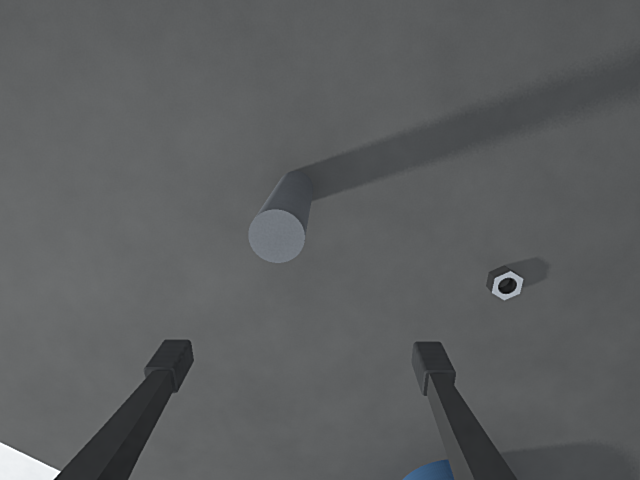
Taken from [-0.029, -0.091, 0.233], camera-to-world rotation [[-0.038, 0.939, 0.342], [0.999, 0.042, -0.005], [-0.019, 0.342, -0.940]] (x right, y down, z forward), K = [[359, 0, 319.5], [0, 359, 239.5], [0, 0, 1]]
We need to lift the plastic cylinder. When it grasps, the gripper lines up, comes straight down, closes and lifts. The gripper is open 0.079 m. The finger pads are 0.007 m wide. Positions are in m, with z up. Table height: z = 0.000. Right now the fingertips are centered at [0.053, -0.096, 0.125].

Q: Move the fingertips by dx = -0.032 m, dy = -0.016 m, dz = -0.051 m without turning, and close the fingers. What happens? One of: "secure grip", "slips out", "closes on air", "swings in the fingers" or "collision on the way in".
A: secure grip

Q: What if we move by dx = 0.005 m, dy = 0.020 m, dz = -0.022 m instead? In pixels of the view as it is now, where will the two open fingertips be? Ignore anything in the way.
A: [258, 330] and [445, 331]

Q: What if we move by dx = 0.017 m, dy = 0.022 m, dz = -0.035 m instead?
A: [269, 336] and [438, 338]

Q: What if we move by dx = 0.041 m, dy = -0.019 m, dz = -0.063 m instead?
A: [205, 339] and [344, 340]

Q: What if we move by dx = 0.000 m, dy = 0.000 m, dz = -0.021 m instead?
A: [211, 318] and [400, 319]
